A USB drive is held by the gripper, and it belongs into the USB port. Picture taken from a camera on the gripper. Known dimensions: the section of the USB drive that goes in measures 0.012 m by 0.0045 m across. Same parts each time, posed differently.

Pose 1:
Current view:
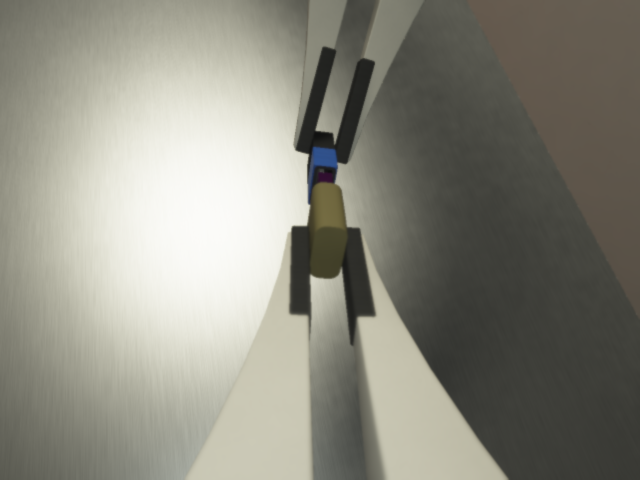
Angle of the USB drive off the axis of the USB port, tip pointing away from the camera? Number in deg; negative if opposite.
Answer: 0
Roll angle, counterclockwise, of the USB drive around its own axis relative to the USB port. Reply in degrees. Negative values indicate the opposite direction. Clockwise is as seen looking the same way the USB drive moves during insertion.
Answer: 0
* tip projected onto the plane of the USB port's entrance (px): x=322, y=186

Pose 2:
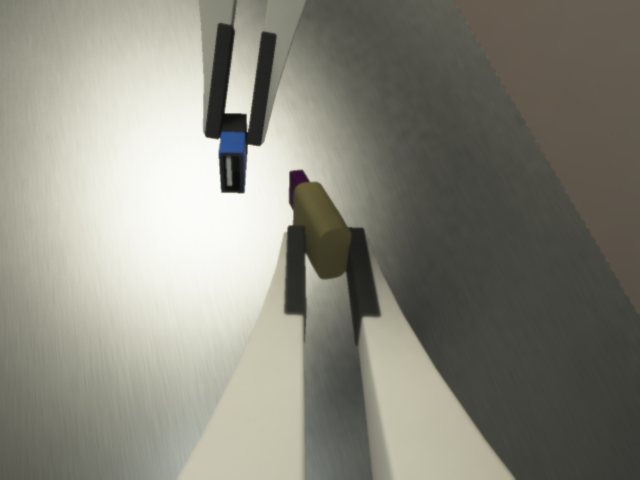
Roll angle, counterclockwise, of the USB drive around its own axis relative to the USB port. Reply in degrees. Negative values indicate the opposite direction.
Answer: 0
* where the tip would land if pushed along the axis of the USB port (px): x=295, y=184
